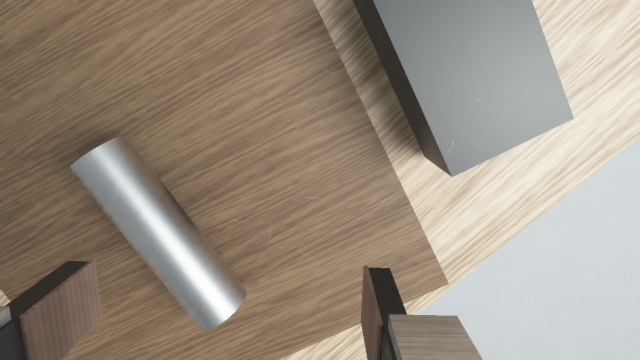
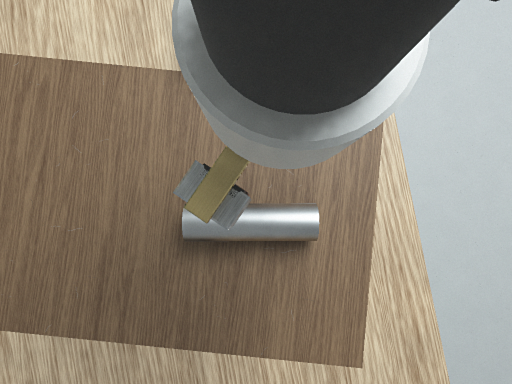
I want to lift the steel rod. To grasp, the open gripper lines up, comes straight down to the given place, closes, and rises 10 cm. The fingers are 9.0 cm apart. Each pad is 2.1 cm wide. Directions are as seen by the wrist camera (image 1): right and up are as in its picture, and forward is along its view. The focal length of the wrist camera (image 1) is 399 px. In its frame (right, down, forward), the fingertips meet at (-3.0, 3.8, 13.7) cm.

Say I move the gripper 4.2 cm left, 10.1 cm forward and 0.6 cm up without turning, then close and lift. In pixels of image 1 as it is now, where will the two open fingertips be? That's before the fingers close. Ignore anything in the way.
(122, 231) and (273, 234)

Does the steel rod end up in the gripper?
No.
